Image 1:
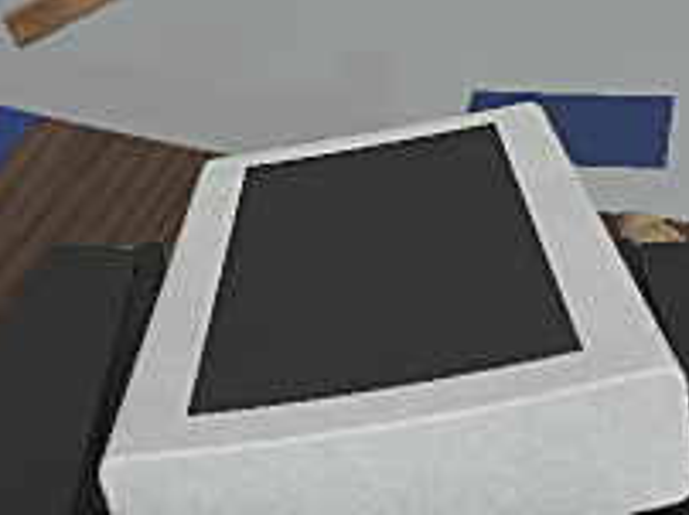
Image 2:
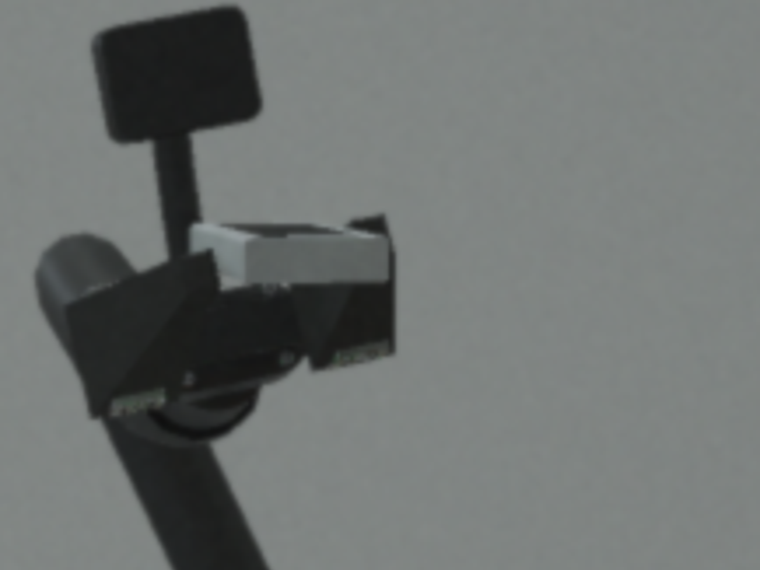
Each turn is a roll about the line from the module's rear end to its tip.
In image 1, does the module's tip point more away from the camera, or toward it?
Away
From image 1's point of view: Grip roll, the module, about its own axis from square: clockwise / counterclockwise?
Counterclockwise
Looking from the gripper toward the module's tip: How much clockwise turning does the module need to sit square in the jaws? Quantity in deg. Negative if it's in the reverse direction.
11
